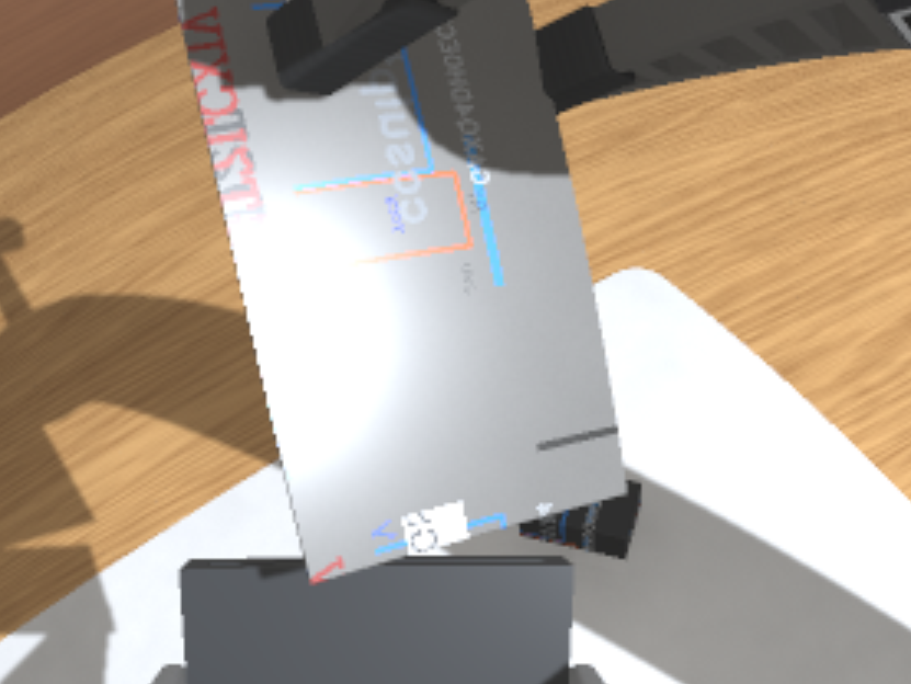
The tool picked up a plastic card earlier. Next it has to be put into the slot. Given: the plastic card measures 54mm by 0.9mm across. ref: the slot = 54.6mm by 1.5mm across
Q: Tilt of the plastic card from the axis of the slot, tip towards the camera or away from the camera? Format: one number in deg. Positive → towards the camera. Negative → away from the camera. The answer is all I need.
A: -4
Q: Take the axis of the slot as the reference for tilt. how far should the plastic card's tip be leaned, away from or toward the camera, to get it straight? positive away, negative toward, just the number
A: -4°
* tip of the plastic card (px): (480, 534)
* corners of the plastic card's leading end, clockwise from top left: (319, 580), (617, 495), (620, 495), (320, 582)
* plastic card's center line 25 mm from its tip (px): (448, 368)
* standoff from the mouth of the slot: 5.6 mm
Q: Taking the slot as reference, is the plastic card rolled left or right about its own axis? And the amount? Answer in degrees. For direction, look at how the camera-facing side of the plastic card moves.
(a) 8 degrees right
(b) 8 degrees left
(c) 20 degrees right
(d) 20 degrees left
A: c
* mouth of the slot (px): (376, 560)
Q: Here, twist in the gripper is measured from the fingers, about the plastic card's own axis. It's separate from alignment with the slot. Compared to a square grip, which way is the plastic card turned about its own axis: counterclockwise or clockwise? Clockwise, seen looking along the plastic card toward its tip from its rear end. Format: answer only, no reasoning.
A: clockwise
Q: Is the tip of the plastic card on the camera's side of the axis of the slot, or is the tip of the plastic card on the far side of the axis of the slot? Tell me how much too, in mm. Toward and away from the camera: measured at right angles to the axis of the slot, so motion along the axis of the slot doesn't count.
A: Unclear from this view: somewhere between 18.0 mm to the camera's side and 6.0 mm to the camera's side. I'd look again from closer, or from another side.
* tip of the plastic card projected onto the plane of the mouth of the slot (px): (480, 571)
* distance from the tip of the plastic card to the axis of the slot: 18.1 mm
